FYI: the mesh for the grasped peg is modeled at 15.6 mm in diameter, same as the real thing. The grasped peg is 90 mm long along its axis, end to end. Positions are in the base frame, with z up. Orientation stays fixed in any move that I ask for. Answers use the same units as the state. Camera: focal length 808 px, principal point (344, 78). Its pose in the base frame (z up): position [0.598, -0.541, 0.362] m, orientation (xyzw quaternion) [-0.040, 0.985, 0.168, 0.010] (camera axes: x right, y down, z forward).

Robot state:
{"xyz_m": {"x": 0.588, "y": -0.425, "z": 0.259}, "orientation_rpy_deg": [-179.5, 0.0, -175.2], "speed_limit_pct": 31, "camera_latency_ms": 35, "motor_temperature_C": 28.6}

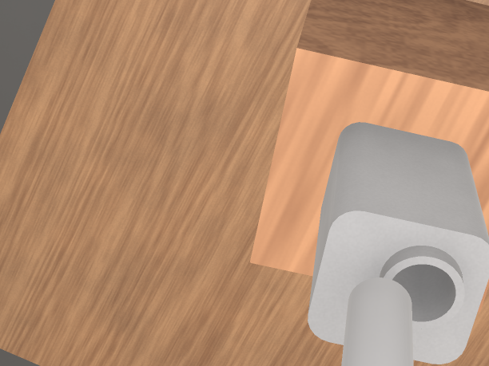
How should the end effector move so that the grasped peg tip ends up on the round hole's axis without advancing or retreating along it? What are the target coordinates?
{"x": 0.578, "y": -0.426, "z": 0.259}
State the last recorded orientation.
[-179.5, 0.0, -175.2]
